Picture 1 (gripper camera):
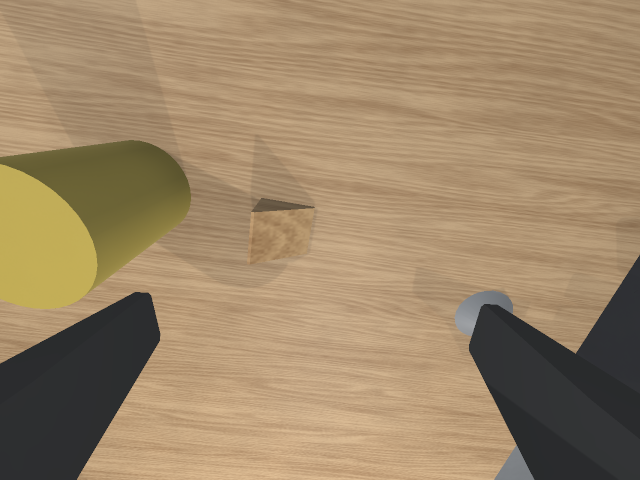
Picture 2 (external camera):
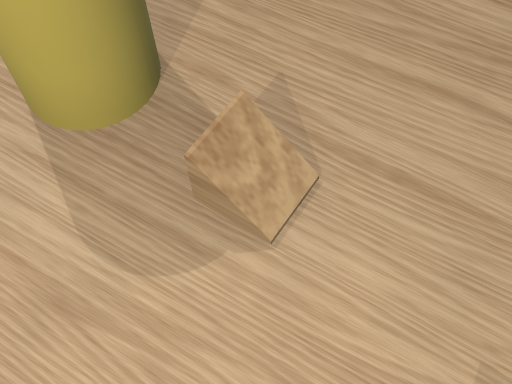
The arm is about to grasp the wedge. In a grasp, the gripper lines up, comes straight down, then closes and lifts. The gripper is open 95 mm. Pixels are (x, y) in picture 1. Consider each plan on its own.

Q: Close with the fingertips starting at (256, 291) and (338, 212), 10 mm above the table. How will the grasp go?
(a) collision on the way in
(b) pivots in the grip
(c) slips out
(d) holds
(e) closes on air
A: c

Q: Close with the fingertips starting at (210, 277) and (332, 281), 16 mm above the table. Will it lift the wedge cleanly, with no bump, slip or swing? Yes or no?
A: No
